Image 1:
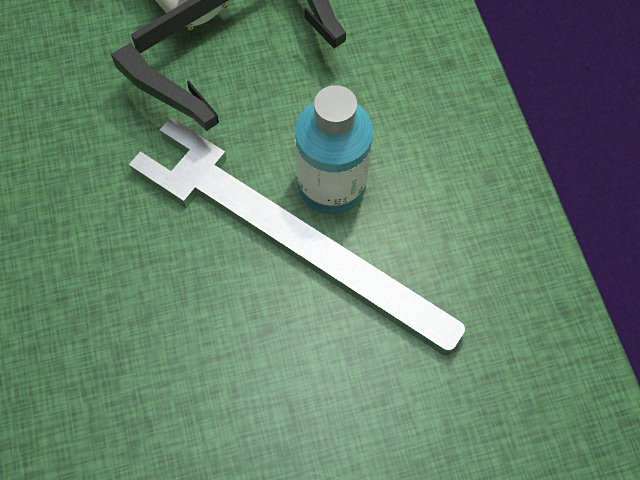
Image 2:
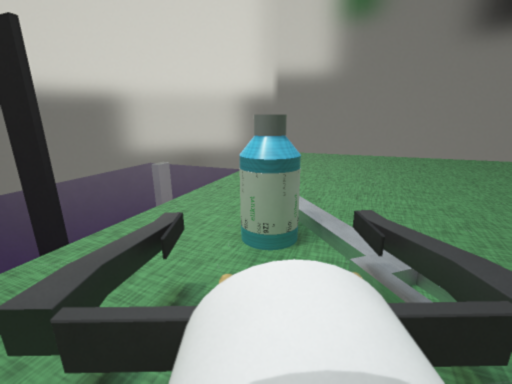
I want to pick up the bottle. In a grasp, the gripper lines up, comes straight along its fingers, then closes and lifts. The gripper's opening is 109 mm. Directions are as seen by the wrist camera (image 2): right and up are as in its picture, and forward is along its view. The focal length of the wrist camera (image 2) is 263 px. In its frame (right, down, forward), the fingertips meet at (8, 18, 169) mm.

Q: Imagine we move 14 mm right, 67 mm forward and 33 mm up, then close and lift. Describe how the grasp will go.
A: It's held firmly, and lifts cleanly.
